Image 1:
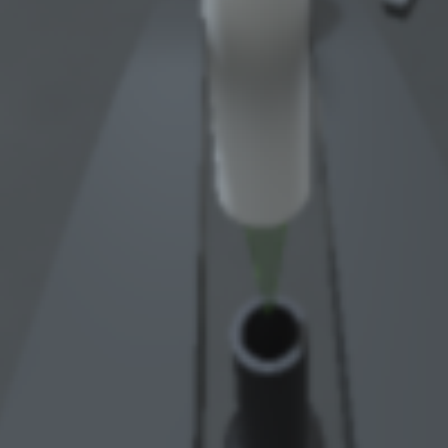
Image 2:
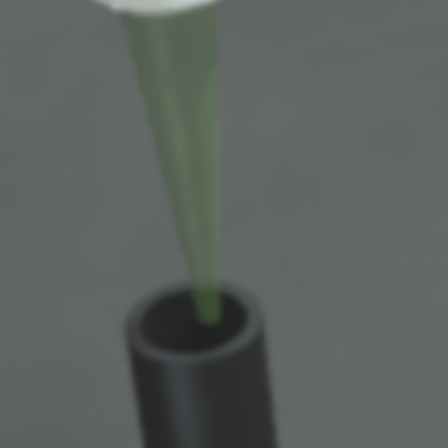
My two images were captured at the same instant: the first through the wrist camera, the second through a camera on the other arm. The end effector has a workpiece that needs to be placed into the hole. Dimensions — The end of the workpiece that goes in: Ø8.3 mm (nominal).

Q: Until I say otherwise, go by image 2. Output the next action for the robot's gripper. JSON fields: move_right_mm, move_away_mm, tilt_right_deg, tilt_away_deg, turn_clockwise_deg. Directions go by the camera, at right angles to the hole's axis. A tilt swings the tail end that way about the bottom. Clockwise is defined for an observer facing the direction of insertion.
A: {"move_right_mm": -1.4, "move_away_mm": 2.7, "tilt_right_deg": 0, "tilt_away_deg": 0, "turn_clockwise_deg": 0}
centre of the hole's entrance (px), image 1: x=269, y=332
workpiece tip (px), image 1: x=268, y=307
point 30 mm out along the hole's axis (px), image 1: x=265, y=231
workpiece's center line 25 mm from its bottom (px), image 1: x=265, y=223
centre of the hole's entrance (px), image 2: x=193, y=320
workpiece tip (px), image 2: x=209, y=317
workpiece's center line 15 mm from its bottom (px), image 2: x=191, y=178
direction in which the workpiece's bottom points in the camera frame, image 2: [0.07, 0.78, 0.62]
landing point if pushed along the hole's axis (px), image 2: x=211, y=336
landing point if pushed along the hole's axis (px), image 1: x=269, y=314
